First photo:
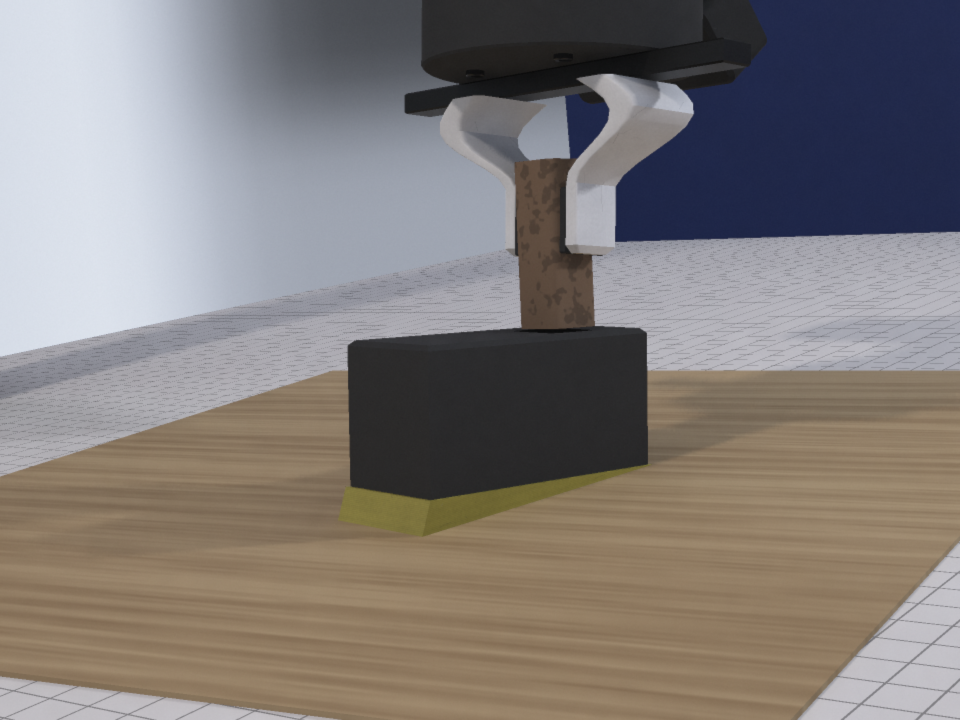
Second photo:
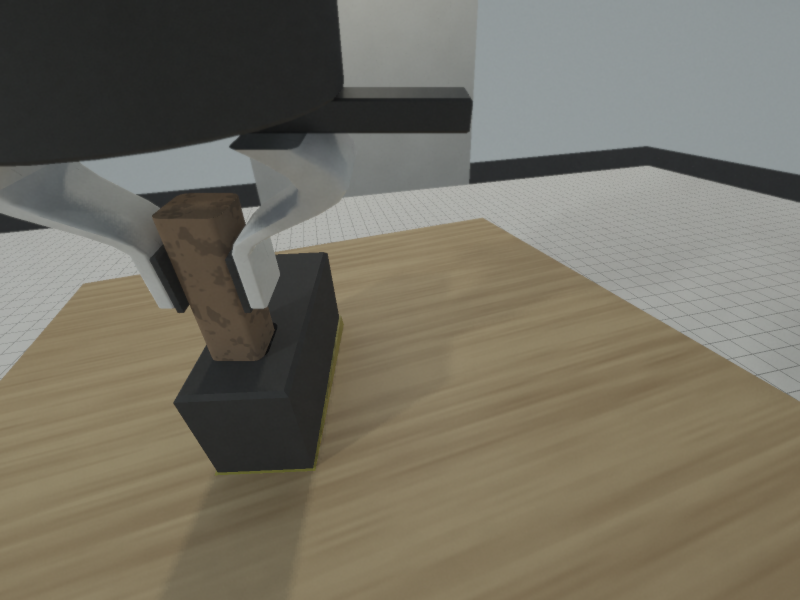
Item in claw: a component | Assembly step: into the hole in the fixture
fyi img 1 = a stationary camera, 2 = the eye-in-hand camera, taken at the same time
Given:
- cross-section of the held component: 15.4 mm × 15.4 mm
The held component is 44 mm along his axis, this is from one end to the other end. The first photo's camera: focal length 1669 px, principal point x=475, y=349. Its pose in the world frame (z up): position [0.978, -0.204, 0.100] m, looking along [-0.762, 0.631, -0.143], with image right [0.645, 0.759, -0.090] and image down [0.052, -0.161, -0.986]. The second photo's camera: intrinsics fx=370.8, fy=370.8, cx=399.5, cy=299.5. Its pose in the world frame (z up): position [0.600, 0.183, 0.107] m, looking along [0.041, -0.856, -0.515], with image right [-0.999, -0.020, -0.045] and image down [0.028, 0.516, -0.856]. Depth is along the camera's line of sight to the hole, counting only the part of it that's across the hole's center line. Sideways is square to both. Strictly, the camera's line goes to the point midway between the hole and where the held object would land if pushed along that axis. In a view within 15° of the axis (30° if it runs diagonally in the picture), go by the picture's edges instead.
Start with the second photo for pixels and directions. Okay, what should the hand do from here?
Tilt the component's tail end 2 degrees left, pivoting on its tip. Shift the component 1 mm right and 2 mm away from the camera. Then guide it straight in.
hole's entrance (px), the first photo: x=552, y=330
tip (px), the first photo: x=558, y=327
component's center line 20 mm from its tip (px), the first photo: x=555, y=252
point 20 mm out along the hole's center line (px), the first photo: x=552, y=255
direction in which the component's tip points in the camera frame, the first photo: [0.04, 1.00, 0.05]
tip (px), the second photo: x=244, y=342
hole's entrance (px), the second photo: x=247, y=340
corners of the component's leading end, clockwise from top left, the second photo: x=228, y=326, x=276, y=326, x=262, y=360, x=209, y=361
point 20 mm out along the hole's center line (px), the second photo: x=226, y=287
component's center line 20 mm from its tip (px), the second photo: x=226, y=289
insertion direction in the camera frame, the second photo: [0.04, 0.80, 0.60]
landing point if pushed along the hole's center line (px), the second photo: x=245, y=344
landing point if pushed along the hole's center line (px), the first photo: x=558, y=330

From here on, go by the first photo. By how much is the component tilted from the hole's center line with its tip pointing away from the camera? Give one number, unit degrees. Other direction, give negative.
-2

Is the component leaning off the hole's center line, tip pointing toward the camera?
yes
